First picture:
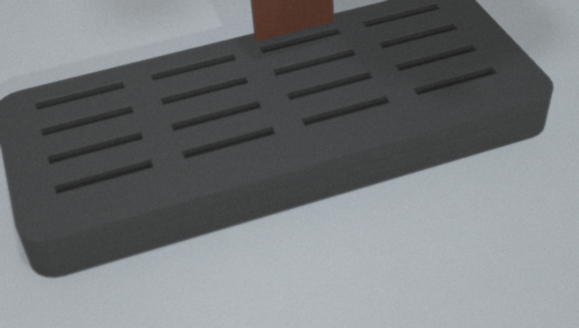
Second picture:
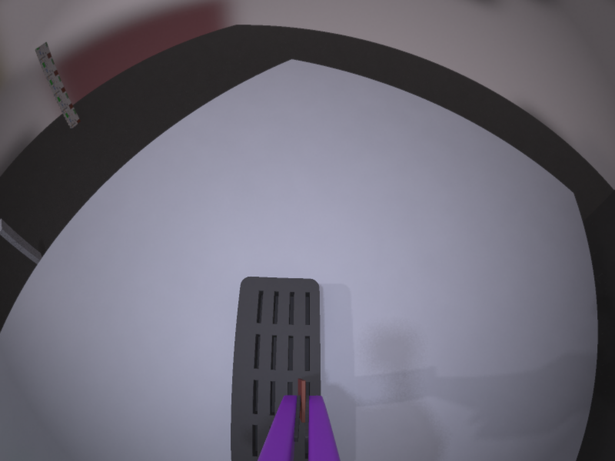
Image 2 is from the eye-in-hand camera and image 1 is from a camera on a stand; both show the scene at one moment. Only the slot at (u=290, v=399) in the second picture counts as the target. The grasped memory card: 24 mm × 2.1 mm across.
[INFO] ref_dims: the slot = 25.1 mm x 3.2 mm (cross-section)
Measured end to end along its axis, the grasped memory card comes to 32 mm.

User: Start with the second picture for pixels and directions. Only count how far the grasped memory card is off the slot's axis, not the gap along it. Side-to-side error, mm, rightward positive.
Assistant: 6.1 mm
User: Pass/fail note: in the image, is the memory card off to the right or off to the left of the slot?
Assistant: Off to the right
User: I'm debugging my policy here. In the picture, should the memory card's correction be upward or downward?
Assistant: Downward
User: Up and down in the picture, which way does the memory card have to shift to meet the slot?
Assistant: Down
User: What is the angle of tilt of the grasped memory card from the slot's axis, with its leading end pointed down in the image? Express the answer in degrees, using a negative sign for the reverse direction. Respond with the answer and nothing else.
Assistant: 0
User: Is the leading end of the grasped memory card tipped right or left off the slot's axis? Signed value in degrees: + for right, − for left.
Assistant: -4
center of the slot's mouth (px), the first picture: (314, 61)
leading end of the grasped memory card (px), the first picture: (294, 30)
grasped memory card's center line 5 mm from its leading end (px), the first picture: (293, 15)
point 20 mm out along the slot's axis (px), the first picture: (313, 3)
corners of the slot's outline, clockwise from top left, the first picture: (272, 68), (351, 48), (356, 54), (276, 75)
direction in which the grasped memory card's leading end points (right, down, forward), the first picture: [0.07, 0.75, 0.66]
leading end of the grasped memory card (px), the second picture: (299, 395)
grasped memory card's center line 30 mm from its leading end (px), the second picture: (303, 401)
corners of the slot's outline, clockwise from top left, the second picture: (287, 382), (292, 382), (292, 416), (287, 416)
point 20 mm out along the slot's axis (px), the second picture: (289, 403)
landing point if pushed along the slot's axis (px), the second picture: (299, 394)
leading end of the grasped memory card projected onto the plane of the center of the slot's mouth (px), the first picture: (295, 53)
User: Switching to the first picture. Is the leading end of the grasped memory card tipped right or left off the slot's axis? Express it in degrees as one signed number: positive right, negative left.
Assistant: +2
